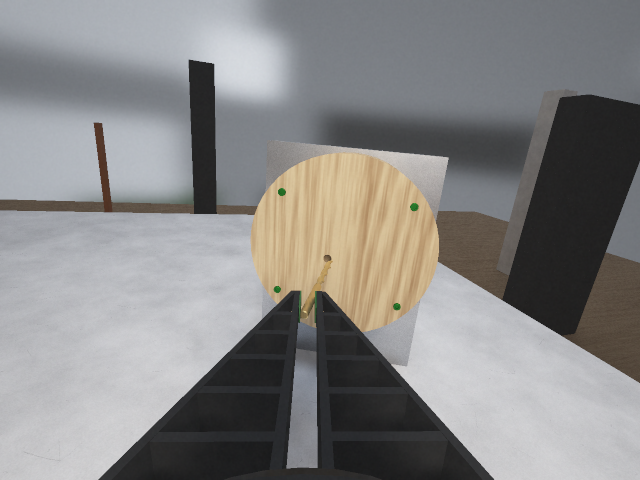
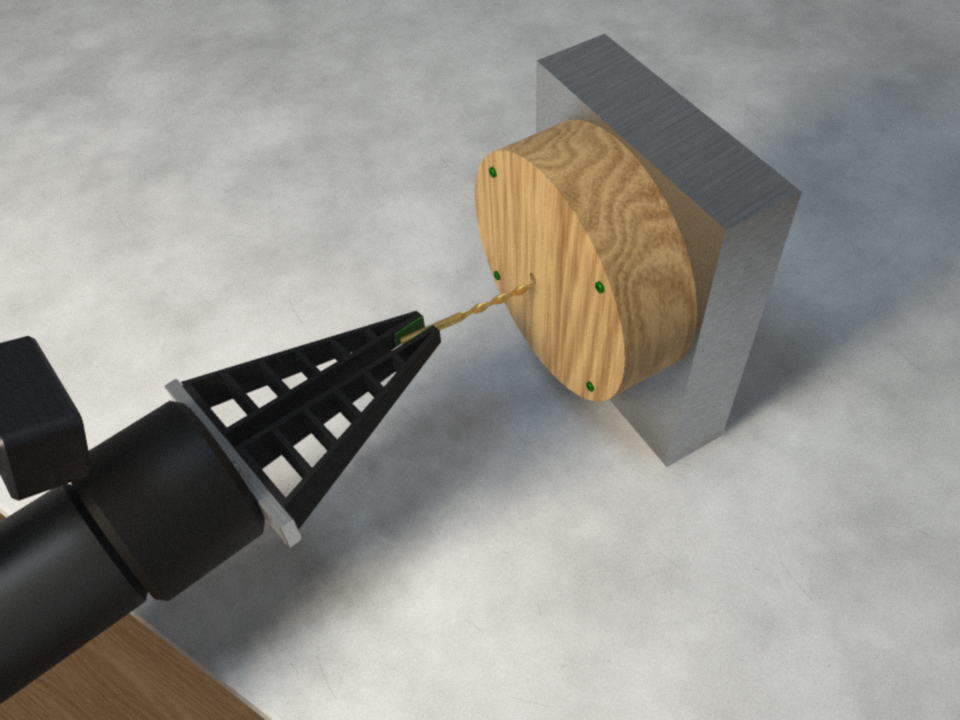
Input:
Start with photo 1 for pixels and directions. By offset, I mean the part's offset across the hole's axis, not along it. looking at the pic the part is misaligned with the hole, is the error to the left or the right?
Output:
to the right

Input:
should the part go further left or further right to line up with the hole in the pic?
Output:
further left

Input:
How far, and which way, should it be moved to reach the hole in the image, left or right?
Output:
2.4 mm left

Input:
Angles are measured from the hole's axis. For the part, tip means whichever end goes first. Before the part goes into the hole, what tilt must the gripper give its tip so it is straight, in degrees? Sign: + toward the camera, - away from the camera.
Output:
-2°

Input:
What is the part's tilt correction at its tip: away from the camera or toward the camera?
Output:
The tip needs 2° away from the camera.

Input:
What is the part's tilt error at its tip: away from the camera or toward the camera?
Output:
The tip is off by 2° toward the camera.

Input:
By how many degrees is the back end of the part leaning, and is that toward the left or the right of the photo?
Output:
3°, toward the left.

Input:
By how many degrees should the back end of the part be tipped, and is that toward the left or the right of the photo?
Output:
3°, toward the right.

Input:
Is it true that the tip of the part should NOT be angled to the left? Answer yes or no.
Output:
no
